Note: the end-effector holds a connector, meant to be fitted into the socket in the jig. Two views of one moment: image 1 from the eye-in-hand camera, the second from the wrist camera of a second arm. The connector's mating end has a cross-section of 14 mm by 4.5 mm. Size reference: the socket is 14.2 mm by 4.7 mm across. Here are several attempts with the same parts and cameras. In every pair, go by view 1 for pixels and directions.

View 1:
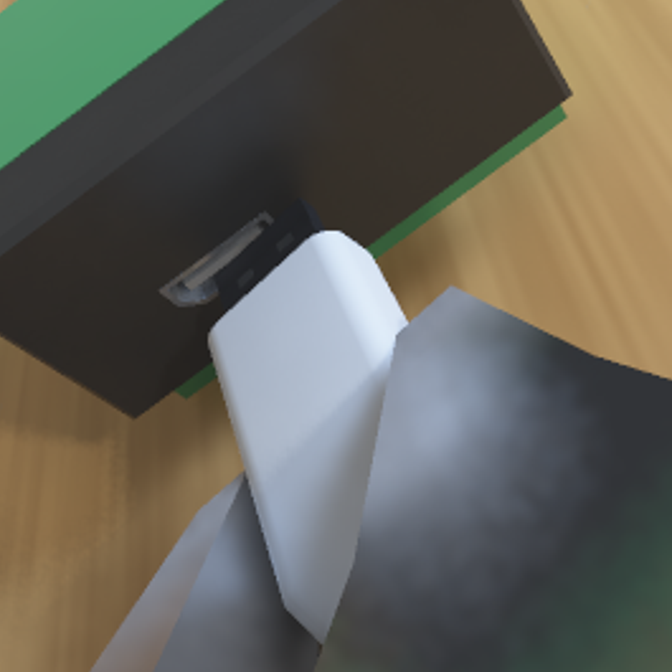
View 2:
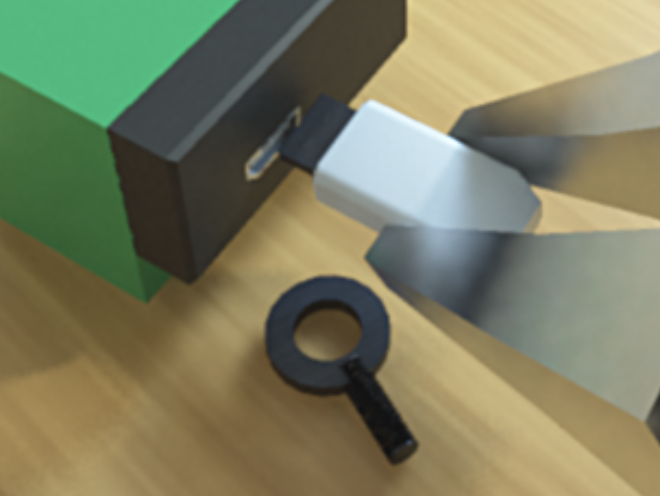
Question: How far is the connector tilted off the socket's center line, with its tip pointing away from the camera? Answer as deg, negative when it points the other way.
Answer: 0
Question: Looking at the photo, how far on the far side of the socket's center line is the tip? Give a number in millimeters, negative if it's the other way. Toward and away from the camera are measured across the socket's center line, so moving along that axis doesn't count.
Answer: -2.2
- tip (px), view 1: [268, 244]
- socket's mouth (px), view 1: [226, 264]

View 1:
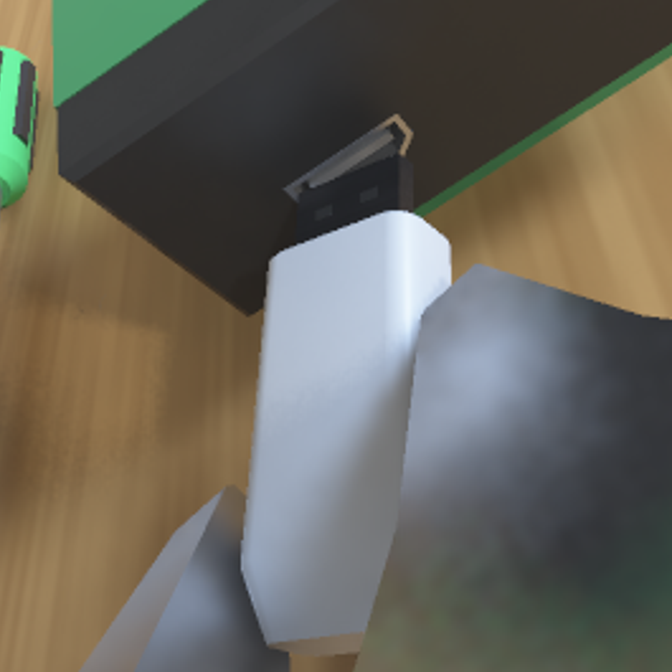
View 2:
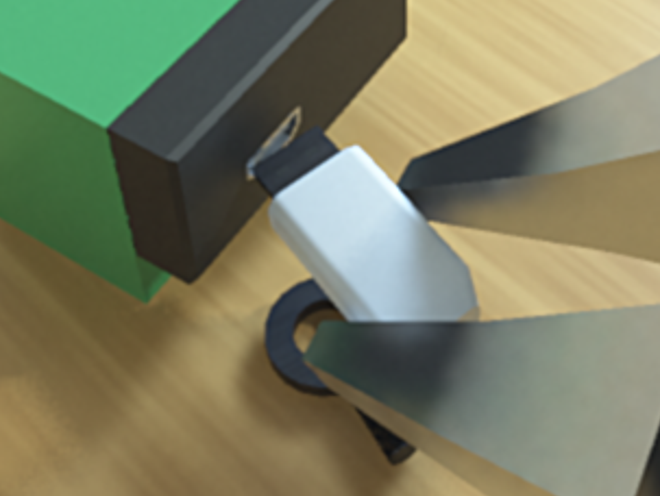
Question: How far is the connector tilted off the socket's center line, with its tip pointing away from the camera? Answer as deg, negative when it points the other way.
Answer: -8
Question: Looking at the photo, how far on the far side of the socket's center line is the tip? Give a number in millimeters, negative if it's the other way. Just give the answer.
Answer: 0.0
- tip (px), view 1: [359, 181]
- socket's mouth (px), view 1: [353, 166]

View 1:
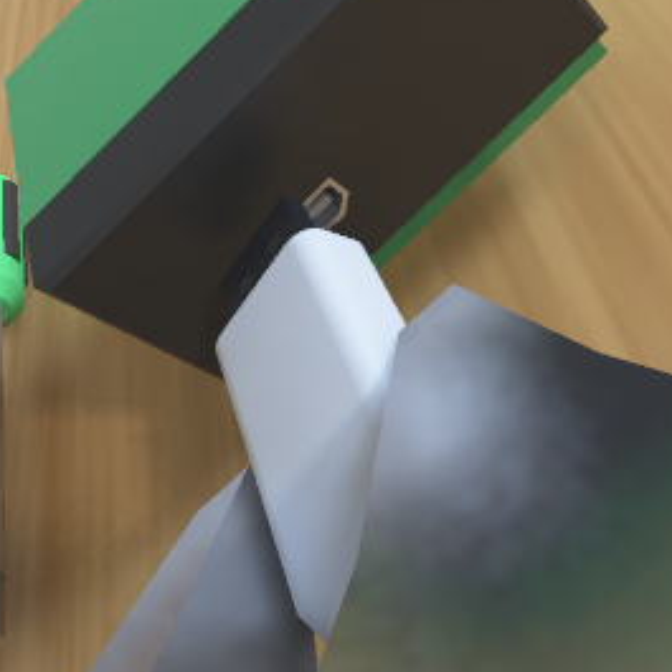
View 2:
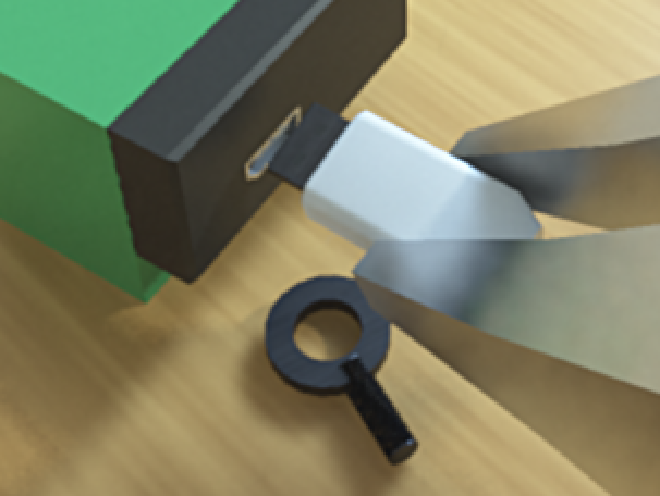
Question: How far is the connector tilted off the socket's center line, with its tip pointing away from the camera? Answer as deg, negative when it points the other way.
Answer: -1
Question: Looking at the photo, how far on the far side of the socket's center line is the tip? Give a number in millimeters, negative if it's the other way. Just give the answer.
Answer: -6.1
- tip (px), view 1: [265, 243]
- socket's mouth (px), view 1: [300, 231]

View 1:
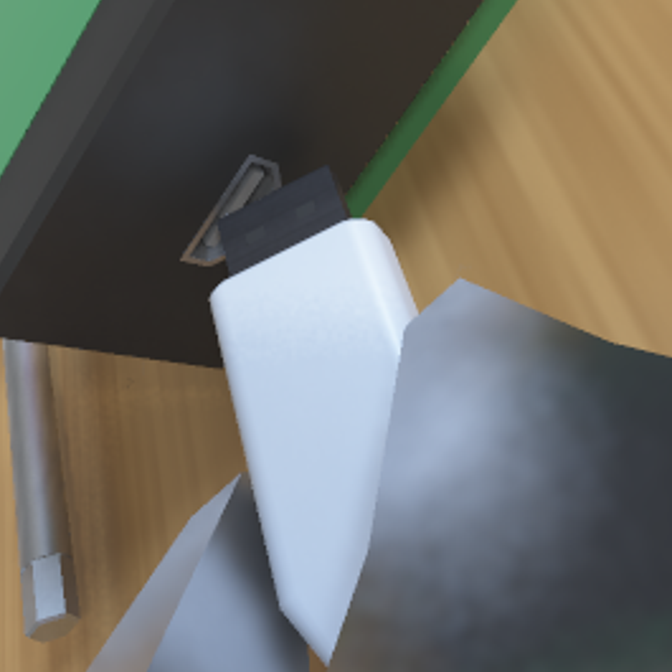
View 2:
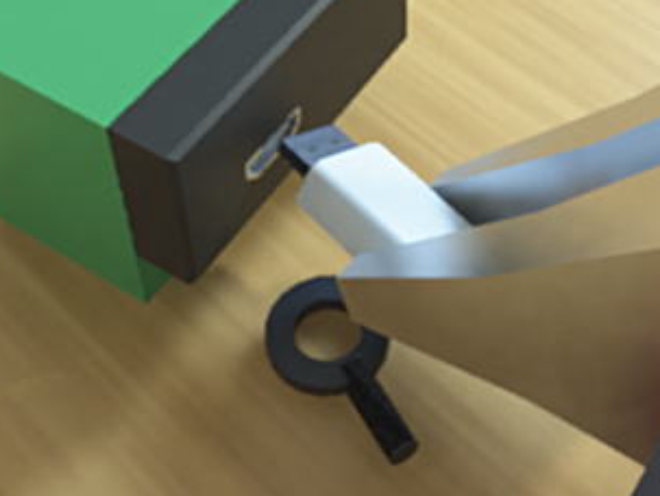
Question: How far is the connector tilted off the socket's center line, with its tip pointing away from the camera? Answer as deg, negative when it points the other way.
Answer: -12
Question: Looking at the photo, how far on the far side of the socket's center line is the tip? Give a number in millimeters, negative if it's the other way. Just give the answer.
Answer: -1.7
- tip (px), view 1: [279, 199]
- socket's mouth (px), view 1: [236, 214]

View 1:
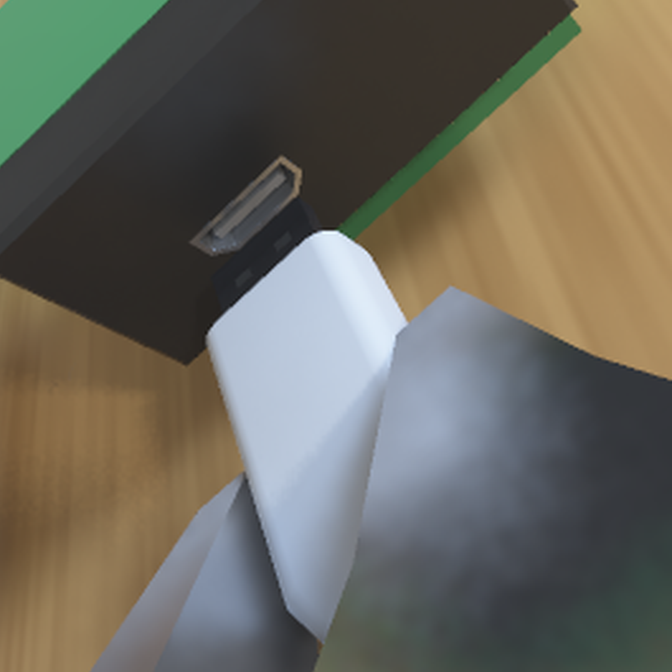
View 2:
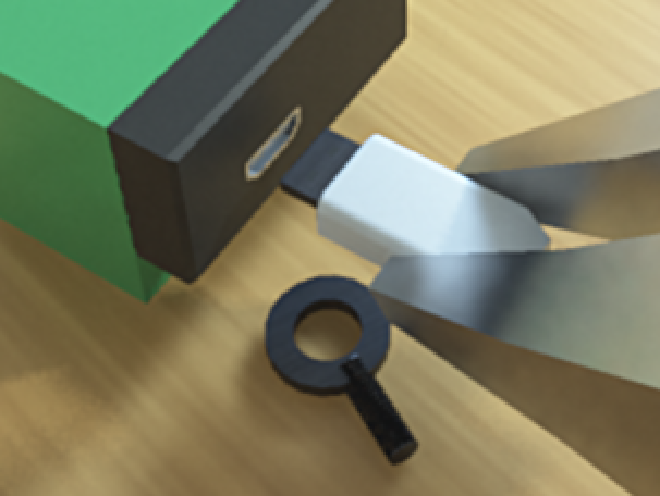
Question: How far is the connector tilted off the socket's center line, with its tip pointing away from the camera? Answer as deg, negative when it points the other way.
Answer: 0
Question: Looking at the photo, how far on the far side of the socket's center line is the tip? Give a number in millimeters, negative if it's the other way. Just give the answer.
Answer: 0.0
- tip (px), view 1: [265, 243]
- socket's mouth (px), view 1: [251, 210]

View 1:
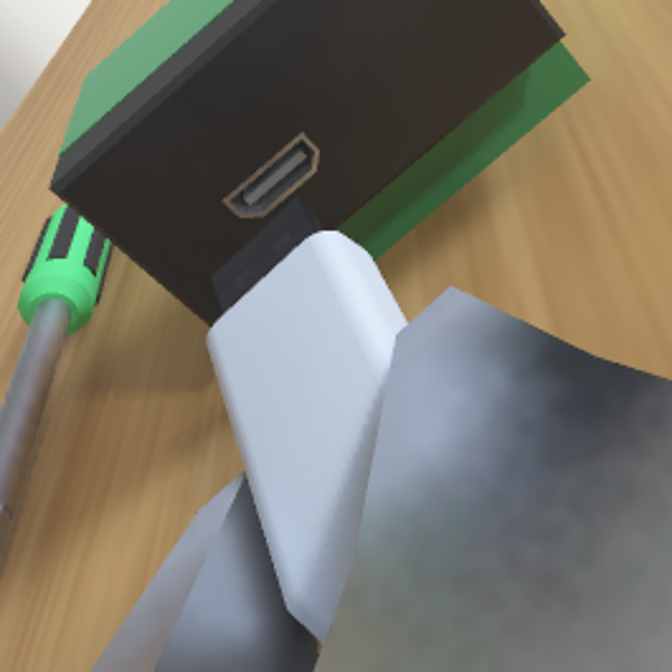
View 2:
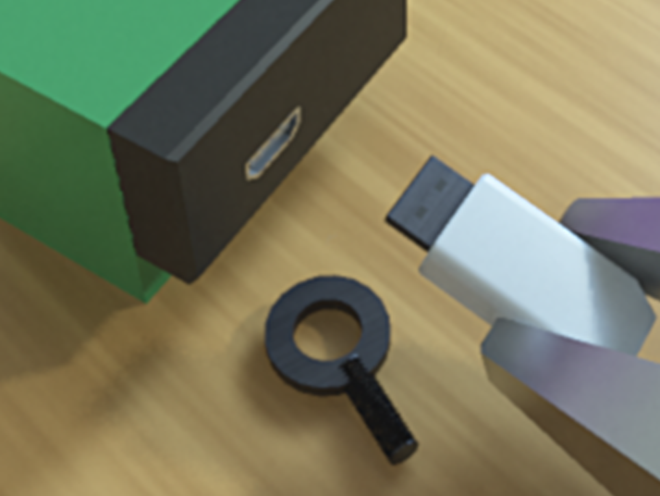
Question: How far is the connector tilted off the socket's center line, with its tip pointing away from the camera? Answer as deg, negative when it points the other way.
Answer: -14
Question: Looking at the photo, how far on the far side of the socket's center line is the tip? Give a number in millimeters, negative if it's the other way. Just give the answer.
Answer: -5.2
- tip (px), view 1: [265, 243]
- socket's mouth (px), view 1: [275, 180]
